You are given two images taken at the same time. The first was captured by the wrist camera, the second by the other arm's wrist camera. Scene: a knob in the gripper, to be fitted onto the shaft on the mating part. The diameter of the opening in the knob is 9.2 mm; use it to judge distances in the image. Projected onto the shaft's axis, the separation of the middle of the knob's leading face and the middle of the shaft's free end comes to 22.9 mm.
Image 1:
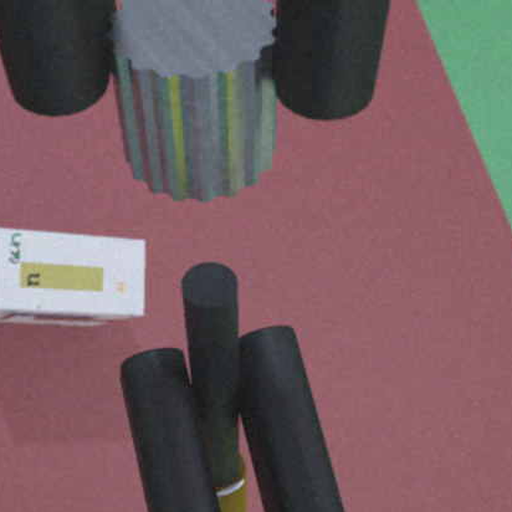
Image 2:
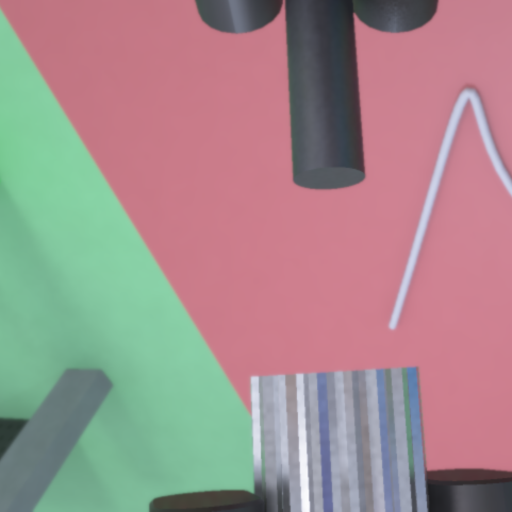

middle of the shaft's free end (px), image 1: (209, 284)
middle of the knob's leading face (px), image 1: (200, 149)
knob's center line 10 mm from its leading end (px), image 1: (196, 88)
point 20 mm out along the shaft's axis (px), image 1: (204, 194)
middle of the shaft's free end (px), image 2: (329, 178)
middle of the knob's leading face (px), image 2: (335, 371)
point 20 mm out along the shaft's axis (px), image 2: (338, 344)
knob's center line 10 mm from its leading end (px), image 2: (339, 457)
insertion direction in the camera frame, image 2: [-0.06, -0.97, 0.24]
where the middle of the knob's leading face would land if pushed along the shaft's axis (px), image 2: (324, 192)
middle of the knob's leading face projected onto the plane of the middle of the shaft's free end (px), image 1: (206, 256)
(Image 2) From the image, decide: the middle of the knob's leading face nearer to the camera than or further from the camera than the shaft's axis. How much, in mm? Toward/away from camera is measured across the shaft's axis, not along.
5.6 mm further
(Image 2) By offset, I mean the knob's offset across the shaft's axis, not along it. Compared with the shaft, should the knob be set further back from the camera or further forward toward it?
Further forward
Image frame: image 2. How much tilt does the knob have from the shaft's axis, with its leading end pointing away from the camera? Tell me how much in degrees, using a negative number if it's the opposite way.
-2
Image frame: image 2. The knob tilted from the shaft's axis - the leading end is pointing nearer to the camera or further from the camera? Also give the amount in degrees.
2° nearer
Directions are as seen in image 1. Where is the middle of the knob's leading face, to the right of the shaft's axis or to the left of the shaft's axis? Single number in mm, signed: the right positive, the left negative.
-0.3
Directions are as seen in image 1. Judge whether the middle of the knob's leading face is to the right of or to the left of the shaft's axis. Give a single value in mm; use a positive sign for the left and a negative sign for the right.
0.3
